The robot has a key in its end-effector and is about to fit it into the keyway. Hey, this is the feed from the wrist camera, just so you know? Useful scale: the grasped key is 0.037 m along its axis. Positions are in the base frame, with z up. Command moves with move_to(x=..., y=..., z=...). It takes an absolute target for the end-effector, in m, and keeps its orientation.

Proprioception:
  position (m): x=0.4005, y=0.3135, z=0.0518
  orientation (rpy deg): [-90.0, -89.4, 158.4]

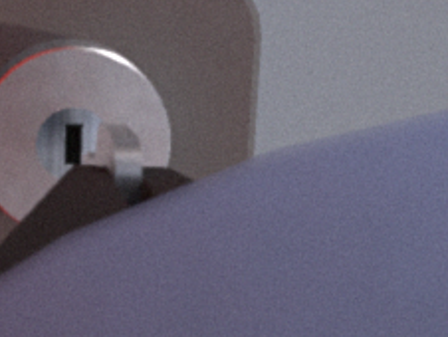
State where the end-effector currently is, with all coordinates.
x=0.4005, y=0.3135, z=0.0518
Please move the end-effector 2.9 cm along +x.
move_to(x=0.4295, y=0.3135, z=0.0518)
